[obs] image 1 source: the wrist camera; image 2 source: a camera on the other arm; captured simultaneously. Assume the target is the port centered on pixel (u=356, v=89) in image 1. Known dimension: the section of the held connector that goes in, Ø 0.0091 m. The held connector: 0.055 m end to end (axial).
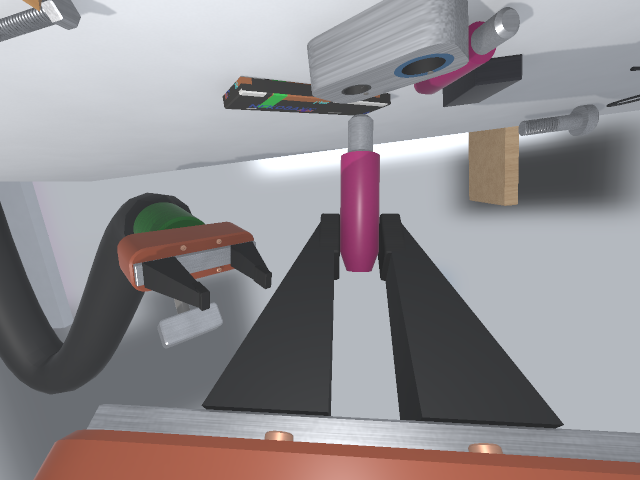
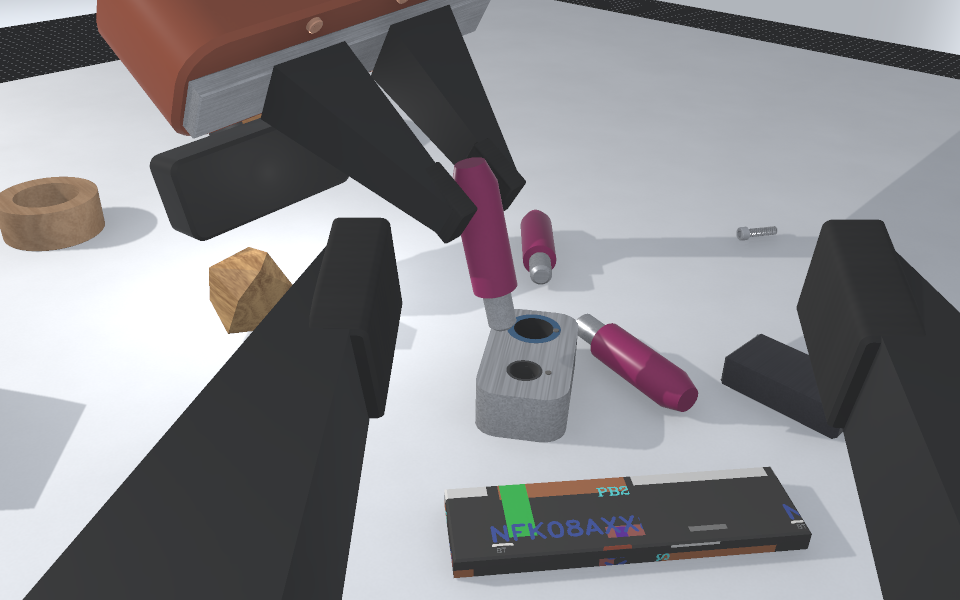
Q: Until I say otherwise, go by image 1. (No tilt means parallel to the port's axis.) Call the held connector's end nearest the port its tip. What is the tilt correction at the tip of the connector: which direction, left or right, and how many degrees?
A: Left, 5°
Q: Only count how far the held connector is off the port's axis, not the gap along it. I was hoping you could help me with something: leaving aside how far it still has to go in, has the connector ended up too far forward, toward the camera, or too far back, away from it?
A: forward
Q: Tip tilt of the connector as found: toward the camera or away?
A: As found, the tip is tilted 11° away from the camera.
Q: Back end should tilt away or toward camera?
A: away
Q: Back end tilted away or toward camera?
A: toward
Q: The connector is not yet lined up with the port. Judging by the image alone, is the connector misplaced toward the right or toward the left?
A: Toward the right
